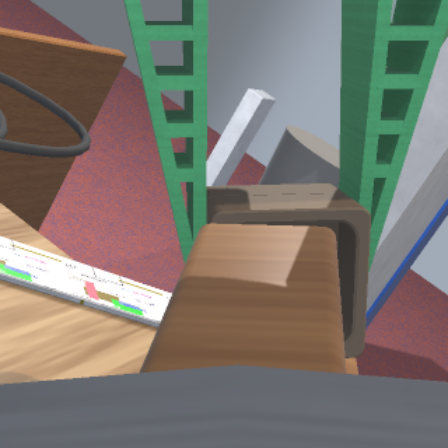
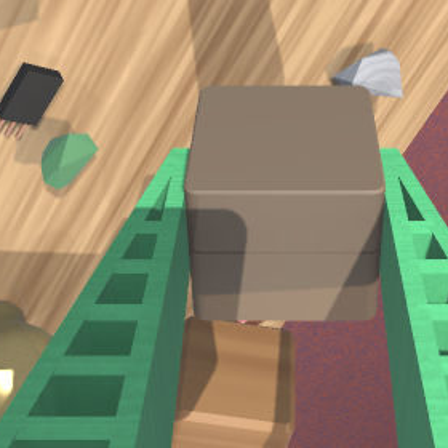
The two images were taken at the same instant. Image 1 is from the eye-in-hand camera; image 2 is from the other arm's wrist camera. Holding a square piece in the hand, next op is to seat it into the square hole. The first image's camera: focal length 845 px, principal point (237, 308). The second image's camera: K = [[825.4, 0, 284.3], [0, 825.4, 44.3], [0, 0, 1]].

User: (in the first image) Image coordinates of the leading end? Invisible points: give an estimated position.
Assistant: (266, 287)
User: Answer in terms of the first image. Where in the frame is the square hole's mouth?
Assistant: (291, 287)
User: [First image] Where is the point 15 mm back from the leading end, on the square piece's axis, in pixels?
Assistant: (260, 322)
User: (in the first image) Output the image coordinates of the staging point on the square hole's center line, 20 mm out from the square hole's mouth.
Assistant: (313, 320)
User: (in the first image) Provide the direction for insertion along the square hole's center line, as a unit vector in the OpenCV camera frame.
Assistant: [-0.14, -0.31, 0.94]
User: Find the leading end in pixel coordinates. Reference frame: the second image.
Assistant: (238, 367)
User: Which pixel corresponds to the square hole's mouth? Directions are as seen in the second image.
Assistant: (284, 256)
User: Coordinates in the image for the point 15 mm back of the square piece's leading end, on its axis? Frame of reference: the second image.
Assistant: (224, 413)
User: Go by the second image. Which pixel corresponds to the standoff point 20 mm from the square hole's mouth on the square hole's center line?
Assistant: (284, 332)
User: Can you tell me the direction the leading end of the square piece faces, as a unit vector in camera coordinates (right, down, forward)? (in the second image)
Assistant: [0.22, -0.81, -0.54]
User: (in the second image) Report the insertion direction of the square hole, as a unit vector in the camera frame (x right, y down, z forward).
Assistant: [0.00, -0.88, -0.48]
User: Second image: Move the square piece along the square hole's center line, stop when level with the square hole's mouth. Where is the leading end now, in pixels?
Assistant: (235, 284)
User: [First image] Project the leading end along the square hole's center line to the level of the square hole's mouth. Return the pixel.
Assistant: (247, 255)
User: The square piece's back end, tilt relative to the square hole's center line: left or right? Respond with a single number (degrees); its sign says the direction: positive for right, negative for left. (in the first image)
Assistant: -12.6
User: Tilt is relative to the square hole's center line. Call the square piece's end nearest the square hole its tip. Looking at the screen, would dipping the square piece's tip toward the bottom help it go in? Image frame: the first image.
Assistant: Yes
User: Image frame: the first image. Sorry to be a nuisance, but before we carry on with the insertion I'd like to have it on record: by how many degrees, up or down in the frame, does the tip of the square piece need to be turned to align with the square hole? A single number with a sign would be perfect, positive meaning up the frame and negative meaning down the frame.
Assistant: -4.4°
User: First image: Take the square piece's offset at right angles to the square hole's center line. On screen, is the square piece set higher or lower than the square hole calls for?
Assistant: higher
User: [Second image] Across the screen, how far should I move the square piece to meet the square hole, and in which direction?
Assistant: 9.0 mm to the right
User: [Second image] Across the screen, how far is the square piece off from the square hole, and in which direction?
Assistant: 9.0 mm to the left
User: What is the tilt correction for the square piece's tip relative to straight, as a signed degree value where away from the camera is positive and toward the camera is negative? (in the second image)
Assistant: +5.0°
